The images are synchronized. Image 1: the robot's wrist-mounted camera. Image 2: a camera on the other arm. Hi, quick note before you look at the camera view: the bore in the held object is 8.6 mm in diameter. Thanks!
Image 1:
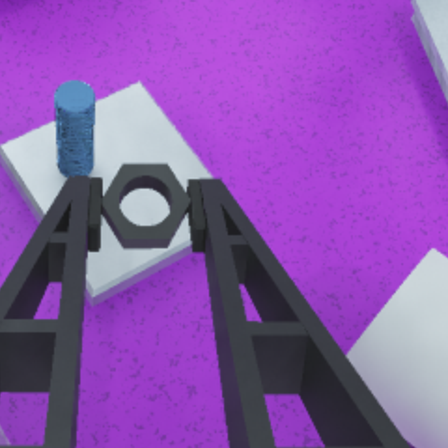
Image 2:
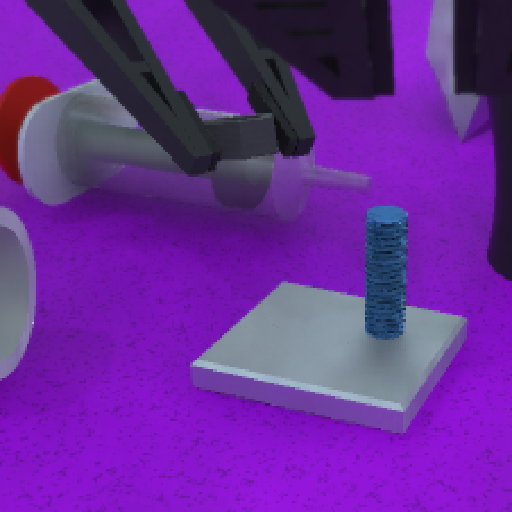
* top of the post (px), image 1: (74, 95)
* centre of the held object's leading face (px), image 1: (144, 212)
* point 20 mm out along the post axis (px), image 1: (73, 24)
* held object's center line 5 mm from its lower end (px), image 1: (145, 203)
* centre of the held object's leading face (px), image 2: (244, 154)
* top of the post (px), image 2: (386, 213)
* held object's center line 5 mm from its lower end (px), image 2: (240, 128)
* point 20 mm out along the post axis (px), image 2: (388, 105)
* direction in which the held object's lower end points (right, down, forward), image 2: [0.08, 0.94, 0.32]
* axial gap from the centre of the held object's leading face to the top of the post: 5.2 mm
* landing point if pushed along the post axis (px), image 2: (245, 180)
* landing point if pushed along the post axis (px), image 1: (142, 227)
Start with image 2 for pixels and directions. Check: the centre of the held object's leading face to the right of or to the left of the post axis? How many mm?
26.1 mm left
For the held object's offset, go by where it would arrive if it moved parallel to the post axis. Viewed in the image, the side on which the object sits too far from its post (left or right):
Left
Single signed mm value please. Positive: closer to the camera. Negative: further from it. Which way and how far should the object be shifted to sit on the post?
16.7
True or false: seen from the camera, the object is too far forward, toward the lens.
False
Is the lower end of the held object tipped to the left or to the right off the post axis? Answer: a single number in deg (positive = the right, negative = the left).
6.0
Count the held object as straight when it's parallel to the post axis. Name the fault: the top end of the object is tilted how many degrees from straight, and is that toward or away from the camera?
11.9 degrees away from the camera
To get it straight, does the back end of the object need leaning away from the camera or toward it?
Toward the camera
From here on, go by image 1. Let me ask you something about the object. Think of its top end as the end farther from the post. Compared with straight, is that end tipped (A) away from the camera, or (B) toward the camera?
B
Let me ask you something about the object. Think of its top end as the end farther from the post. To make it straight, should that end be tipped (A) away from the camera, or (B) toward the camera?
A
